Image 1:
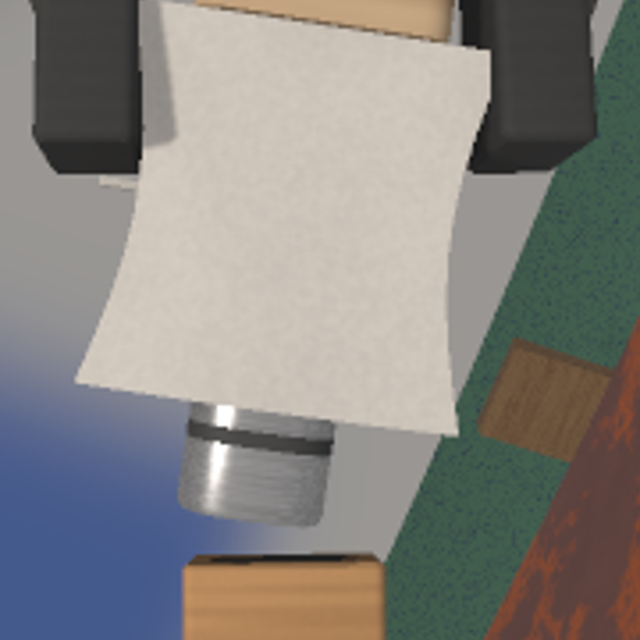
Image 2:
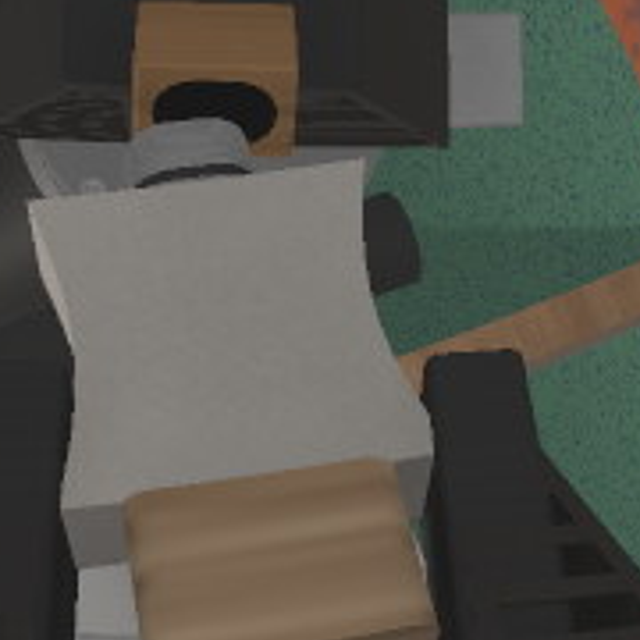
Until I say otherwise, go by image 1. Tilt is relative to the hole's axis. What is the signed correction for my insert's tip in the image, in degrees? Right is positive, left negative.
9°
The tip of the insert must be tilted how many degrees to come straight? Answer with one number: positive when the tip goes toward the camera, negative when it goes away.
+6°
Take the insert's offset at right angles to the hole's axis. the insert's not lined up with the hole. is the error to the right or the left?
to the left
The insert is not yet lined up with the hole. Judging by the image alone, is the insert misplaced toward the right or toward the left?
Toward the left
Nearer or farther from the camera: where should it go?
farther
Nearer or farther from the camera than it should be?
nearer
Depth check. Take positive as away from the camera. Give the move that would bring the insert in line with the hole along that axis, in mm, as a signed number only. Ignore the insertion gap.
+1.1
